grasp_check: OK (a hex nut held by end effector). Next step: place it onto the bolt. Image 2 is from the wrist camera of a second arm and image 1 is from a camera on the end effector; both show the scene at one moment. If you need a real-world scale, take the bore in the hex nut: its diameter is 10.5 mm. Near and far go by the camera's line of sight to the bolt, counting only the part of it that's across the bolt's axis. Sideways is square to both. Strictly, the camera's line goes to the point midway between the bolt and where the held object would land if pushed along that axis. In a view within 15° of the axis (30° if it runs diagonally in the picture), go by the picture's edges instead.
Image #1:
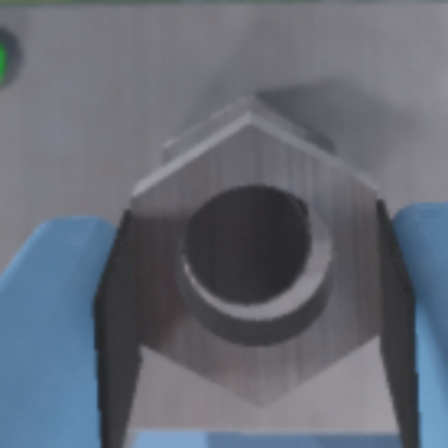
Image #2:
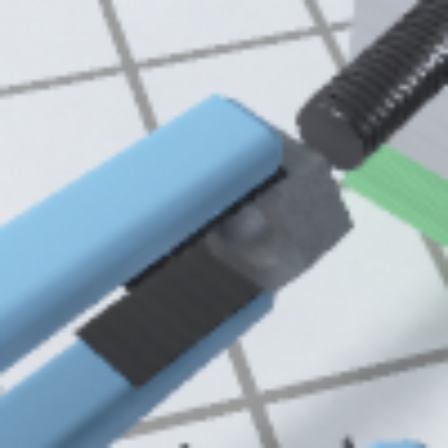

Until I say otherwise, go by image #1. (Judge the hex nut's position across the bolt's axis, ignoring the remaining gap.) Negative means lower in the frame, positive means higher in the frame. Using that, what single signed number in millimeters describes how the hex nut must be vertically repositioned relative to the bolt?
-0.8 mm
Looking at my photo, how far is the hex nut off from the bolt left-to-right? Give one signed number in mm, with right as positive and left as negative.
+0.8 mm
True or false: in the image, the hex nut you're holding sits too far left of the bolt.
False
